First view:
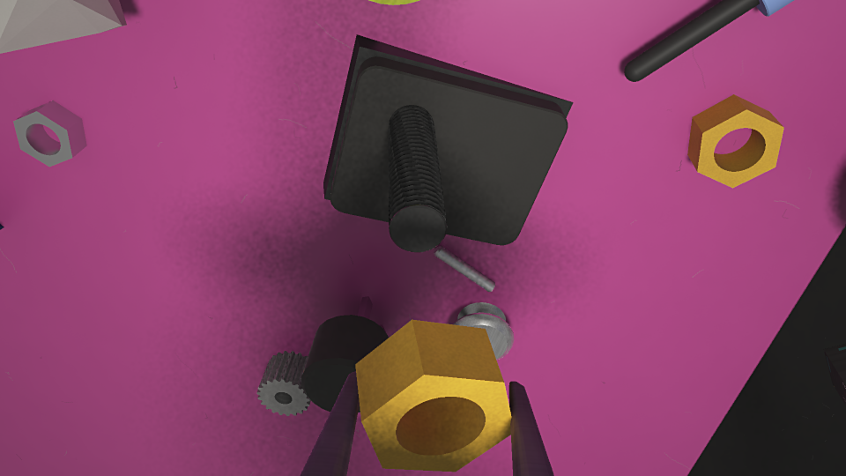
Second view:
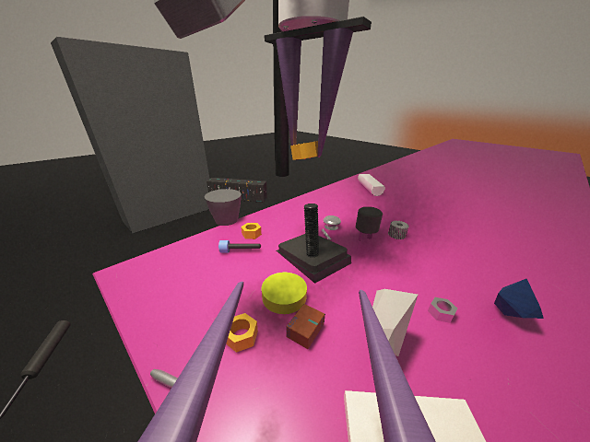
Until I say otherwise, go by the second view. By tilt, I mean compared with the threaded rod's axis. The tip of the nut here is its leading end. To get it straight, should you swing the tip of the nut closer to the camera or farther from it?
farther
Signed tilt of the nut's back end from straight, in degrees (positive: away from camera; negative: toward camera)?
+4°
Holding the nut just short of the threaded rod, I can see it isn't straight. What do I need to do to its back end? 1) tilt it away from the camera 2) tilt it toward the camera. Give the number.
2
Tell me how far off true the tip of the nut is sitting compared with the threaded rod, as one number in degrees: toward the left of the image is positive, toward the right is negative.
-6°
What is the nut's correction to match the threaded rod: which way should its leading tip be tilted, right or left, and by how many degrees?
Left, 6 degrees
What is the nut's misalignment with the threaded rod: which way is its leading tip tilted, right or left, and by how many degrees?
Right, 6 degrees
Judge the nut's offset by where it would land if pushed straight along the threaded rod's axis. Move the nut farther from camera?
Yes
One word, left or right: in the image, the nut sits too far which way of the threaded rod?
left
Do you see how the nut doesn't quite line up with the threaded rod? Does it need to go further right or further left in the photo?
It needs to go further right.
